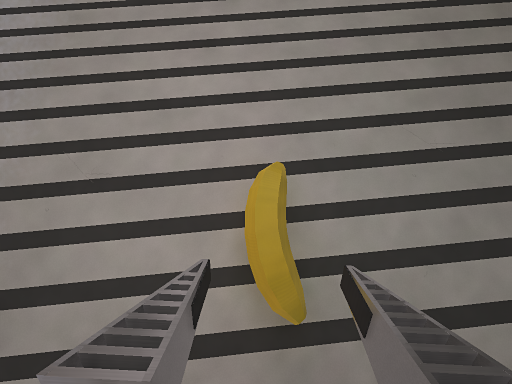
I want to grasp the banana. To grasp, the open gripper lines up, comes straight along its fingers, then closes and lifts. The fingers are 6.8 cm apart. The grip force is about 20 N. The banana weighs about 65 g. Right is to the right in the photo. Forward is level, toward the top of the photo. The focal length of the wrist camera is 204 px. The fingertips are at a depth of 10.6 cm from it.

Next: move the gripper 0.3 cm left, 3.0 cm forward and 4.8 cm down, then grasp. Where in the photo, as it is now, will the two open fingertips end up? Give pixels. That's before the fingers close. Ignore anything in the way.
(222, 228) and (309, 231)

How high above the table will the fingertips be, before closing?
1.3 cm

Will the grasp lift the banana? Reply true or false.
true

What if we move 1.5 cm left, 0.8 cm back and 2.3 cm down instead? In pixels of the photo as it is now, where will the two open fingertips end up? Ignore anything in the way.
(193, 282) and (304, 288)

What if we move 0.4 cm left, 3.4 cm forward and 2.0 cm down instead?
(215, 214) and (317, 218)
